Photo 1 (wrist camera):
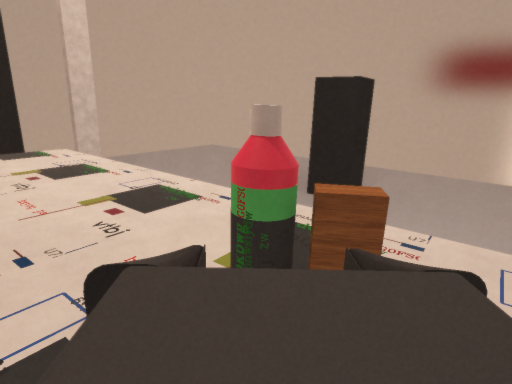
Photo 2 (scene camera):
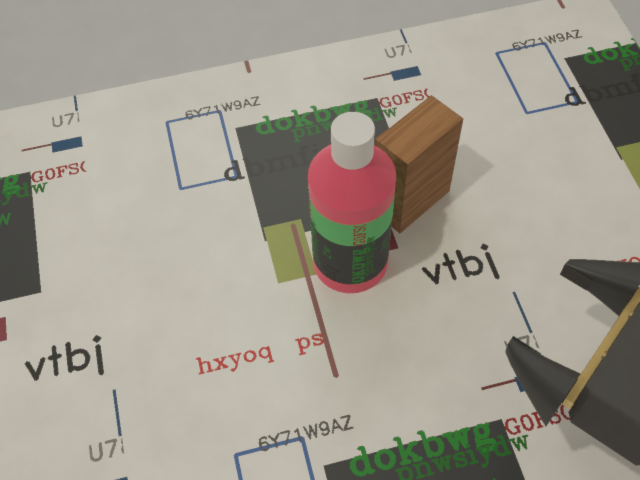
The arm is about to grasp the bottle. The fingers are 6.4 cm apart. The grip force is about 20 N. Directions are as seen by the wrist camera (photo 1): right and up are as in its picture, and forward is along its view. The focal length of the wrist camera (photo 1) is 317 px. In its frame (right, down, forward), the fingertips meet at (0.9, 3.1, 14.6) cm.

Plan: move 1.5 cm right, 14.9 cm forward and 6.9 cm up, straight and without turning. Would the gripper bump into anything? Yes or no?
Yes
